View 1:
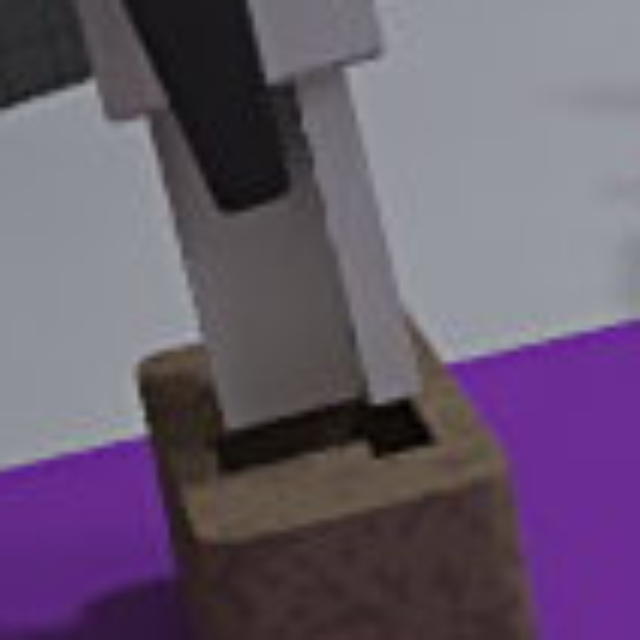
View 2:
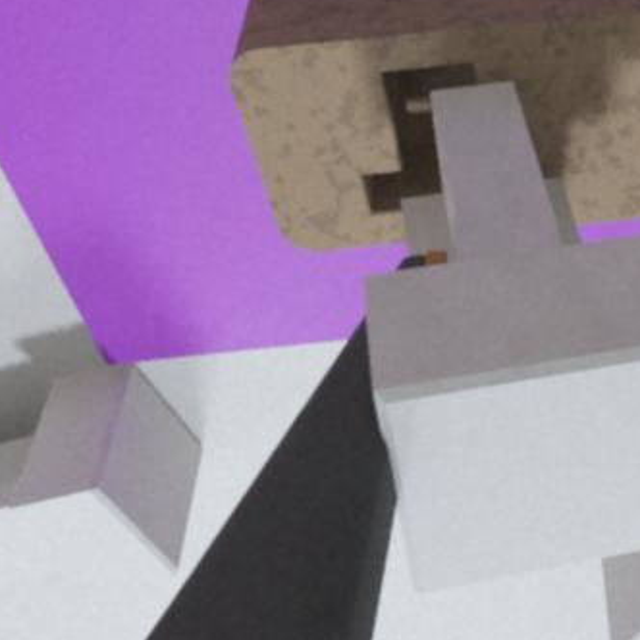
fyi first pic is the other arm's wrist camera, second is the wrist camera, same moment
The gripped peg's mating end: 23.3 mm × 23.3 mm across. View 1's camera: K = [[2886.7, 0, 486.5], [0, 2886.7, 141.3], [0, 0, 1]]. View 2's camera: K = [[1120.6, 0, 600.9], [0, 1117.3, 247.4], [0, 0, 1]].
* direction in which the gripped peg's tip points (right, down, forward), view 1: [0.23, 0.96, 0.16]
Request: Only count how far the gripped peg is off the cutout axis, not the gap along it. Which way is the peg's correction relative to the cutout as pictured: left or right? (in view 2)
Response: Left
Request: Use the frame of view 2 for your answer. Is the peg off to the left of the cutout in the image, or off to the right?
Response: It's off to the right.
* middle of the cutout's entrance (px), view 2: (441, 140)
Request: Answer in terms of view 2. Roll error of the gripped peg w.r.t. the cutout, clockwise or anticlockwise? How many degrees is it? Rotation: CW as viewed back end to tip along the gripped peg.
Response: 3 degrees clockwise
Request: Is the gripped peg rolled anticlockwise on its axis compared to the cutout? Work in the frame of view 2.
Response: no
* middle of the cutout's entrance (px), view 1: (316, 432)
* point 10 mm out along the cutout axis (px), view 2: (440, 185)
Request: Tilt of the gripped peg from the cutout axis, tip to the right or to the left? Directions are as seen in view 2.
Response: left
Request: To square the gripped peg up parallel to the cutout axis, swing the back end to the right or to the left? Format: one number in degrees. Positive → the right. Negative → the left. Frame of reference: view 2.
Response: -7
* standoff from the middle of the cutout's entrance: 2 mm
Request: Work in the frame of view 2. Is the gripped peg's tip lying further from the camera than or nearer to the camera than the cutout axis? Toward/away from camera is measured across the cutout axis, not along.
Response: further
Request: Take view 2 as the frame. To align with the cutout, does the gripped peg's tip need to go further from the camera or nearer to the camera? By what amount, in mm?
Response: 1 mm nearer
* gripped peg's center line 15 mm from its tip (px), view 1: (288, 278)
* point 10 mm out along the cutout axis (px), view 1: (301, 354)
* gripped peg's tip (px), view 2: (478, 156)
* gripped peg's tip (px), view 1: (317, 396)
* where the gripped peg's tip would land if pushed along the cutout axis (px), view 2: (478, 146)
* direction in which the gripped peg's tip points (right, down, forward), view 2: [-0.22, -0.63, 0.75]
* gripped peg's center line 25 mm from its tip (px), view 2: (506, 270)
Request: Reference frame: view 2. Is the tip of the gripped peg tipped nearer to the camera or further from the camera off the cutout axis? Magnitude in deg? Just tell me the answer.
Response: 3 degrees further
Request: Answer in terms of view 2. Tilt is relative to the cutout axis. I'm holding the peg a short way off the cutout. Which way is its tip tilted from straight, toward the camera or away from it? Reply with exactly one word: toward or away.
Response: away
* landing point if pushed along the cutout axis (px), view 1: (321, 414)
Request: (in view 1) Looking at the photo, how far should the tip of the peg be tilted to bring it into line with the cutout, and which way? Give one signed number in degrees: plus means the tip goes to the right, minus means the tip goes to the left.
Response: -3°
